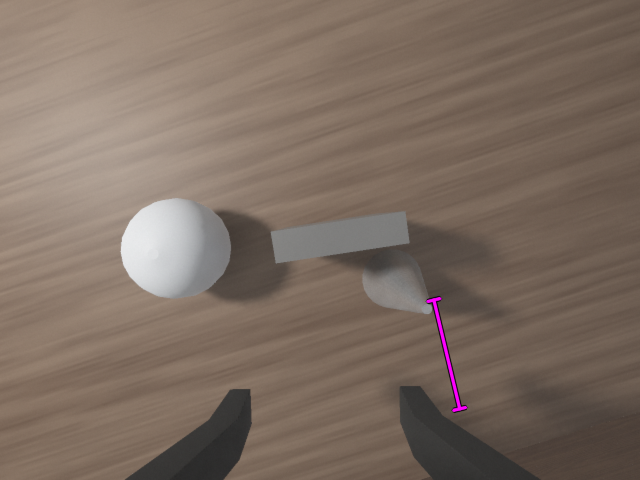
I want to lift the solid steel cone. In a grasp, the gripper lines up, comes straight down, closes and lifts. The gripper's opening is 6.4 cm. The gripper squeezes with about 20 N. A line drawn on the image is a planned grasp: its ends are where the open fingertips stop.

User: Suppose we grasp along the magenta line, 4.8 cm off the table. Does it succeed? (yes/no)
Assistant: no
